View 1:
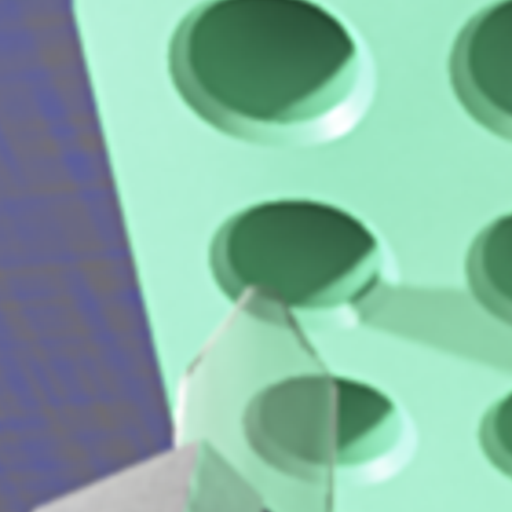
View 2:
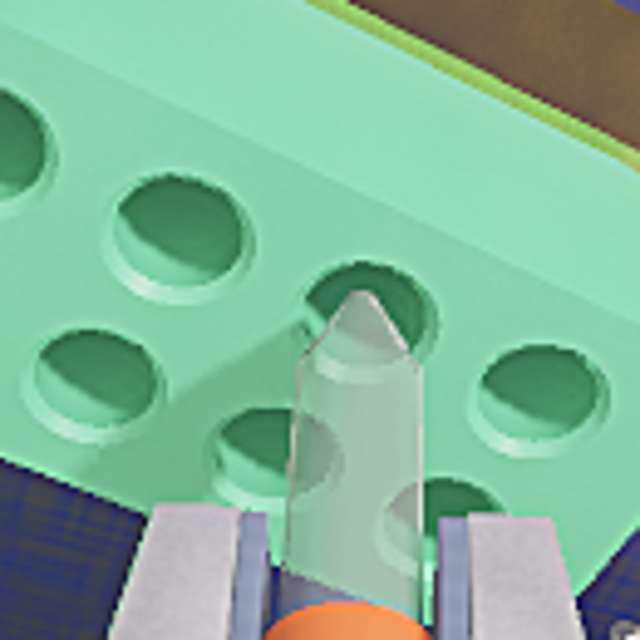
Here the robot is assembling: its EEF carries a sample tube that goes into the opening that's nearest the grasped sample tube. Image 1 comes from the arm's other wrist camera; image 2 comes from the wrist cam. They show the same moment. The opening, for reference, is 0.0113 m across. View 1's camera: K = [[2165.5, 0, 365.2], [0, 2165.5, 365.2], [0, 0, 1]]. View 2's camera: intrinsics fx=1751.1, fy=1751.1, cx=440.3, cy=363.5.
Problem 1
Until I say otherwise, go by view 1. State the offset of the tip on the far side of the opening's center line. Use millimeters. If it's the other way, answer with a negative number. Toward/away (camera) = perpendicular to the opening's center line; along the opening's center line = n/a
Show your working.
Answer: View 1: tip at (262, 297), opening at (302, 267)
View 2: tip at (361, 301), opening at (364, 324)
Let g be the gap along the axis, d the offset away from view 1's camera, and s the offset to the right in view 1
s ≈ -2.4 mm
In view 1 it looks 2.6 mm out along the axis: 0.73 g + 0.68 d + 0.01 s = 2.6
In view 2 it looks -2.0 mm out along the axis: 0.58 g - 0.53 d + 0.62 s = -2.0
Solving: g = 1.3 mm, d = 2.4 mm
=> 2.4

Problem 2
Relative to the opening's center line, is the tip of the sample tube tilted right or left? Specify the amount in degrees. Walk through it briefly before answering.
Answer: Tip at (262, 297)
10 mm back along its center line: (257, 398)
If it were straight, that would be at (241, 405)
The difference has a component of 14.9 px right
At about 14.74 px/mm, that's 14.9 / 14.74 = 1.0 mm
Its back end leans asin(1.0 / 10) = 6° that way, so its tip points left
=> 6° left

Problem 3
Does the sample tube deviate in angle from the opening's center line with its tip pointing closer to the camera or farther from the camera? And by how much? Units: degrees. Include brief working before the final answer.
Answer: If it were straight, the sample tube would be seen about 48° from end-on
It's seen about 43° from end-on
Its back end leans 48 - 43 = 5° closer to the camera, so its tip points farther from the camera
=> 5° farther
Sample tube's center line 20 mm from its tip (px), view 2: (355, 472)
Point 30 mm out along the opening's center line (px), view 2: (355, 556)
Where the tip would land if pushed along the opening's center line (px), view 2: (361, 293)
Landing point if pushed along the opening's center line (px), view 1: (265, 284)
